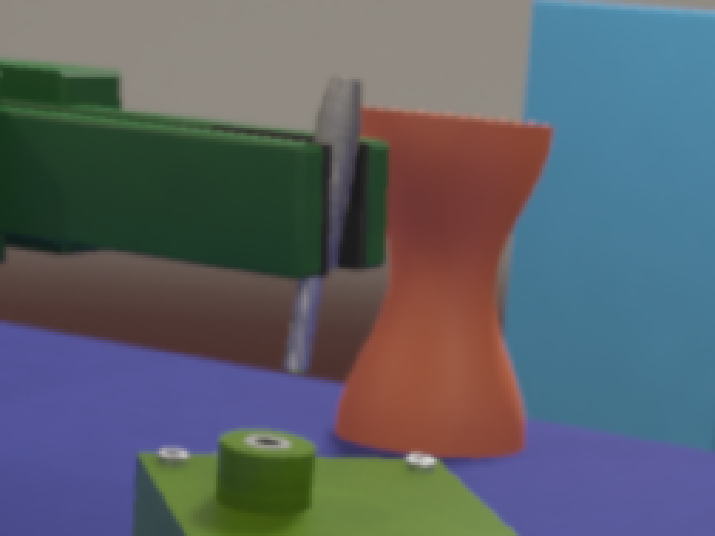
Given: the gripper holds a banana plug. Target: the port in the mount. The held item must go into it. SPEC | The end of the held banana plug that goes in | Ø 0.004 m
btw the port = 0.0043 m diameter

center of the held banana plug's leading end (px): (295, 371)
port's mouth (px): (267, 442)
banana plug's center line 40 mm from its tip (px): (337, 131)
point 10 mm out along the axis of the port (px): (272, 385)
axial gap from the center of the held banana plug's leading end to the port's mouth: 12.6 mm
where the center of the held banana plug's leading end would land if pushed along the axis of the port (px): (289, 443)
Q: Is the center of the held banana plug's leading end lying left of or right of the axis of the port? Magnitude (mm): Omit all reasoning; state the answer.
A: right, 3.6 mm
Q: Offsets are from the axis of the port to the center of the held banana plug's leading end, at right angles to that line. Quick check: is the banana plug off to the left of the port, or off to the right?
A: It's off to the right.
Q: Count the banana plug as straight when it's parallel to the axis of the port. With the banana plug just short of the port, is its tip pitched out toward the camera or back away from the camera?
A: Out toward the camera
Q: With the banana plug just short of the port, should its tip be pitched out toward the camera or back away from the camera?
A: Back away from the camera
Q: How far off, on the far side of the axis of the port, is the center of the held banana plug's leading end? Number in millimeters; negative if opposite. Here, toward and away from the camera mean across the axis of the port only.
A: +0.6
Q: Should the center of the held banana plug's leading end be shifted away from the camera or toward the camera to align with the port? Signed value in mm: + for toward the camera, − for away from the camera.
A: +0.6
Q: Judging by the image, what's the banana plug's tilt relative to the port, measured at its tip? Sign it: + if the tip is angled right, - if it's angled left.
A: -5°
